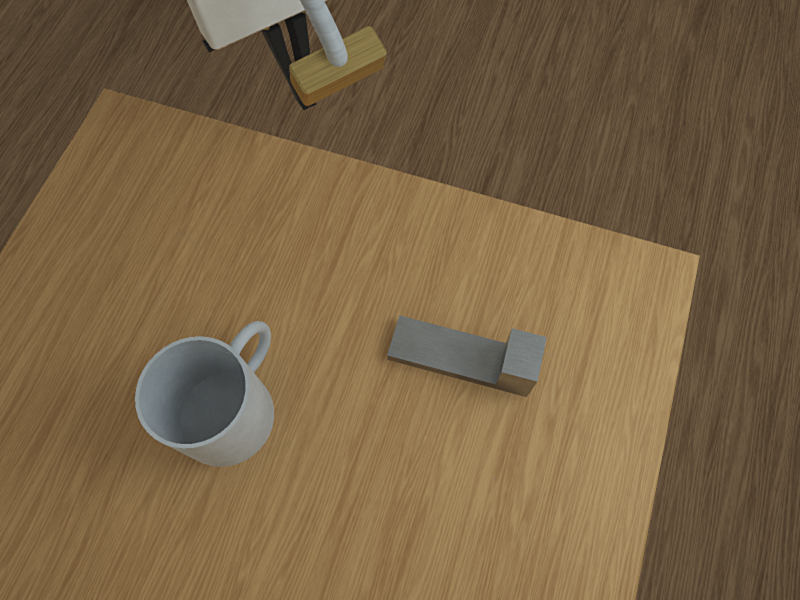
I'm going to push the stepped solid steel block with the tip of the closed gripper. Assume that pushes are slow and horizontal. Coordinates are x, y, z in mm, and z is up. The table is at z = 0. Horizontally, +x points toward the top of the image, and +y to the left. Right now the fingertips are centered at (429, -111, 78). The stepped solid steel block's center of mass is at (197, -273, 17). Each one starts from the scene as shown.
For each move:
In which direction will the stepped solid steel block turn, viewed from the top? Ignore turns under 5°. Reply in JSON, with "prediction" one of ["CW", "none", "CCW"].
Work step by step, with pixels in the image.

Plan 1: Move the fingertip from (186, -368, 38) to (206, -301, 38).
Center of mass: (484, 357)
Path: (599, 363) to (518, 340)
Looking along the push, its line passes 16 mm right of the center of mass.
Pushing on the right turns it counterclockwise.
Answer: {"prediction": "CCW"}

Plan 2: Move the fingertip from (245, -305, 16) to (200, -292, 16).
Center of mass: (484, 357)
Path: (516, 308) to (505, 355)
Looking along the push, its line passes 18 mm left of the center of mass.
Pushing on the left turns it clockwise.
Answer: {"prediction": "CW"}

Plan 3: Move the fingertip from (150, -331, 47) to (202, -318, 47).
Center of mass: (484, 357)
Path: (562, 402) to (541, 341)
Looking along the push, its line passes 45 mm right of the center of mass.
Pushing on the right turns it counterclockwise.
Answer: {"prediction": "CCW"}

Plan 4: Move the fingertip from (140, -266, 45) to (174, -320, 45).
Center of mass: (484, 357)
Path: (482, 415) to (545, 374)
Looking along the push, its line passes 45 mm right of the center of mass.
Pushing on the right turns it counterclockwise.
Answer: {"prediction": "CCW"}

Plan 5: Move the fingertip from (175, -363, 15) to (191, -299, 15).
Center of mass: (484, 357)
Path: (588, 382) to (513, 365)
The line of the push goes through the center of mass.
That leaves almost no lever to turn it.
Answer: {"prediction": "none"}

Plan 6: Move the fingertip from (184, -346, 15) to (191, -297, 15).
Center of mass: (484, 357)
Path: (567, 372) to (511, 365)
Looking along the push, its line passes 3 mm left of the center of mass.
That leaves almost no lever to turn it.
Answer: {"prediction": "none"}

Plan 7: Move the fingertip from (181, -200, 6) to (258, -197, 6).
Center of mass: (484, 357)
Path: (401, 379) to (399, 300)
Looking along the push, its line passes 74 mm left of the center of mass.
Pushing on the left turns it clockwise.
Answer: {"prediction": "CW"}

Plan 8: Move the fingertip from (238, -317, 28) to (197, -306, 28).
Center of mass: (484, 357)
Path: (532, 310) to (523, 354)
Looking along the push, its line passes 31 mm left of the center of mass.
Pushing on the left turns it clockwise.
Answer: {"prediction": "CW"}
